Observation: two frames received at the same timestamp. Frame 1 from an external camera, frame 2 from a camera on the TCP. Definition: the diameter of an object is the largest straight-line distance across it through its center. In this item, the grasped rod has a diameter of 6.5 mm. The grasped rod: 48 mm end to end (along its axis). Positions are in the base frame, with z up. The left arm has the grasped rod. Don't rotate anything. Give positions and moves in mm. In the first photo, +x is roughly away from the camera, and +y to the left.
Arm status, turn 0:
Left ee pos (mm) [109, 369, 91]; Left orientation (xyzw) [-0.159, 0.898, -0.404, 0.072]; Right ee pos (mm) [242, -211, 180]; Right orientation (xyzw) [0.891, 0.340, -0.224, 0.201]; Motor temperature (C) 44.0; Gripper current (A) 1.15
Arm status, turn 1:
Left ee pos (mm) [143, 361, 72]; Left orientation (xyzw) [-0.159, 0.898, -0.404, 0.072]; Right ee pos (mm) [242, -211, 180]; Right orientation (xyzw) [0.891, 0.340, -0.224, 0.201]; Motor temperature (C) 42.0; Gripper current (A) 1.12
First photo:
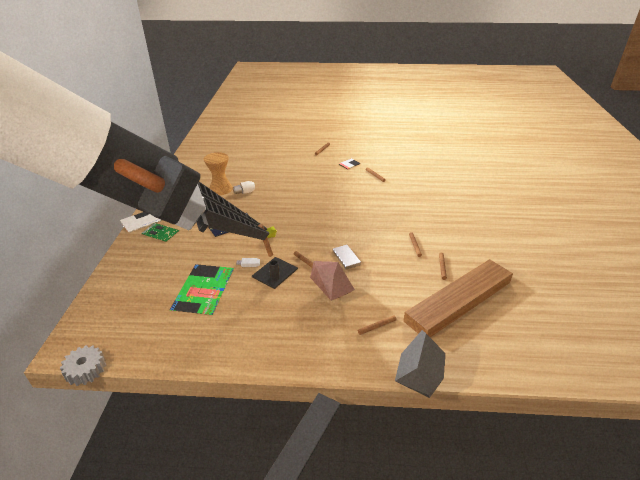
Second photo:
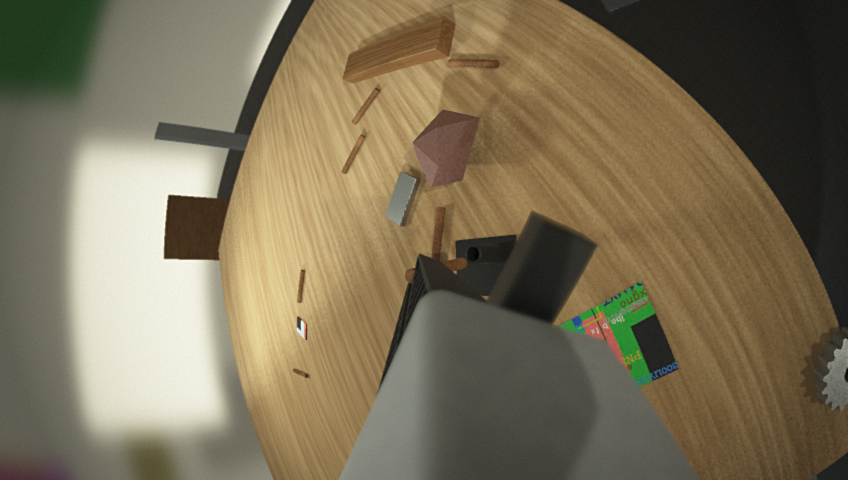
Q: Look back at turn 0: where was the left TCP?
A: [109, 369, 91]

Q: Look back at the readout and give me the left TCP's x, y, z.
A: [143, 361, 72]

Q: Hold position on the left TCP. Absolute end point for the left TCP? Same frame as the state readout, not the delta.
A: [143, 361, 72]

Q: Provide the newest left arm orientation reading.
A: [-0.159, 0.898, -0.404, 0.072]
